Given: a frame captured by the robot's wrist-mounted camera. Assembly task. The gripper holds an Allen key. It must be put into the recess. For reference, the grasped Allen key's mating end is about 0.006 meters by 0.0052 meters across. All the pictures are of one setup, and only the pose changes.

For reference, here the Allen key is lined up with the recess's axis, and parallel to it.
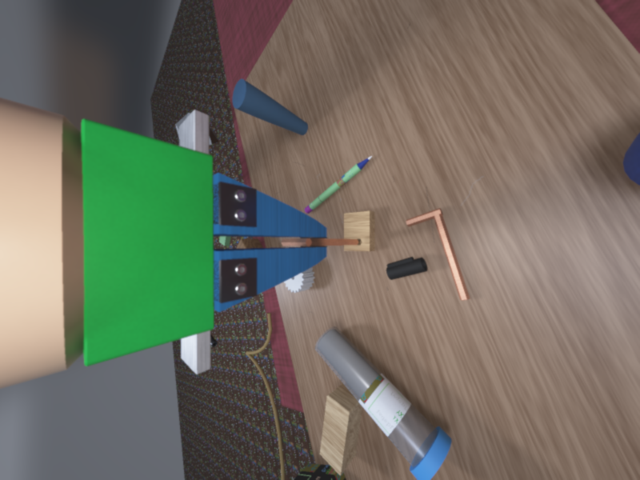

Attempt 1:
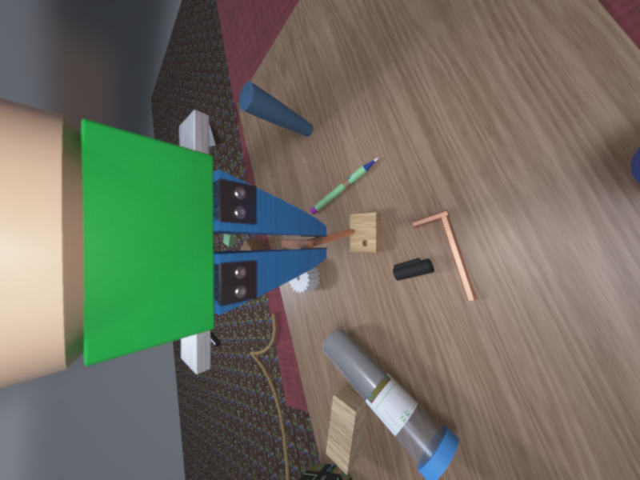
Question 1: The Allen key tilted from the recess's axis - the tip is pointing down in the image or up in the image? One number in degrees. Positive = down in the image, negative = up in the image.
-10

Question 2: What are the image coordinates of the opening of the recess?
(365, 243)

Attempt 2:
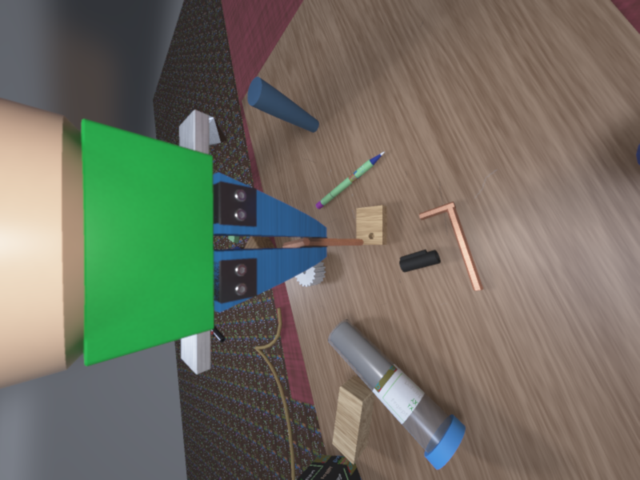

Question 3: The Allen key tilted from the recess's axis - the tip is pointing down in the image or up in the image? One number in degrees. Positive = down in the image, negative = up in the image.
0

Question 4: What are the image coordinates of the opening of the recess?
(371, 236)

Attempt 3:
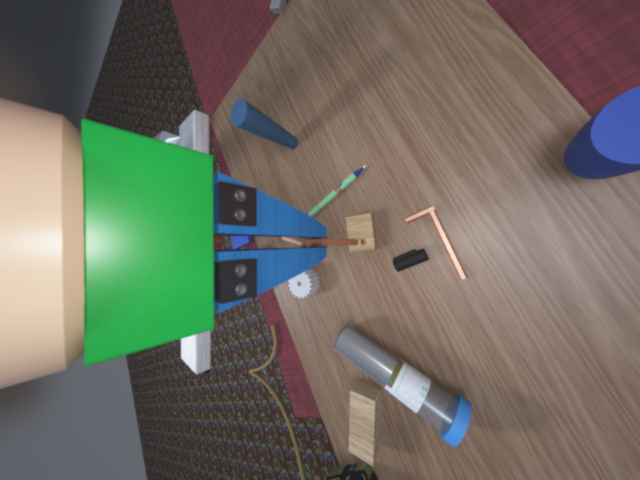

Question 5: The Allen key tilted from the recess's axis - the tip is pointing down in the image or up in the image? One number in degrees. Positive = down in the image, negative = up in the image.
2

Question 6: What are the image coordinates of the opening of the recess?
(363, 242)

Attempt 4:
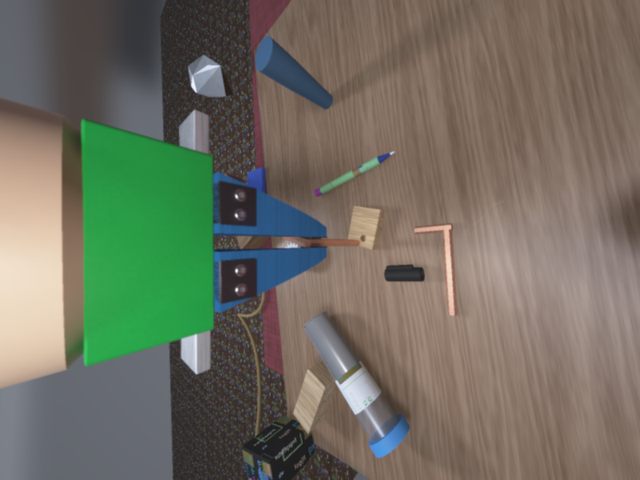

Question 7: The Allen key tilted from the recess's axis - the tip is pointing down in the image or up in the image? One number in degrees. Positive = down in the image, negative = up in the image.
1

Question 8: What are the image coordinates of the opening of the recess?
(363, 238)

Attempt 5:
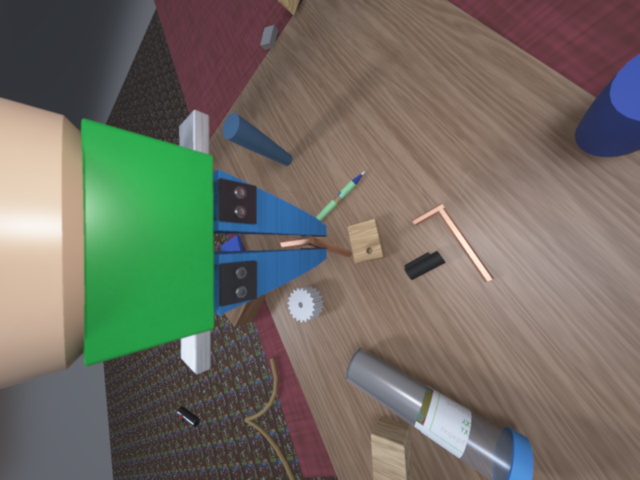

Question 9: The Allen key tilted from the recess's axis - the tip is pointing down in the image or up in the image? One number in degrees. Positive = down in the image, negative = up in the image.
7

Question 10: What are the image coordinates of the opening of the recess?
(369, 250)

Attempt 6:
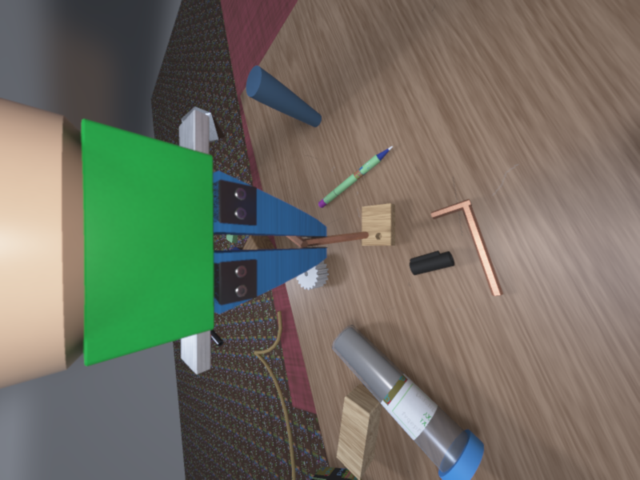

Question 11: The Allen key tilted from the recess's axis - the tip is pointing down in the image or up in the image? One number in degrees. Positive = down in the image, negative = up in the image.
-7

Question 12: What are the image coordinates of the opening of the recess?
(378, 236)
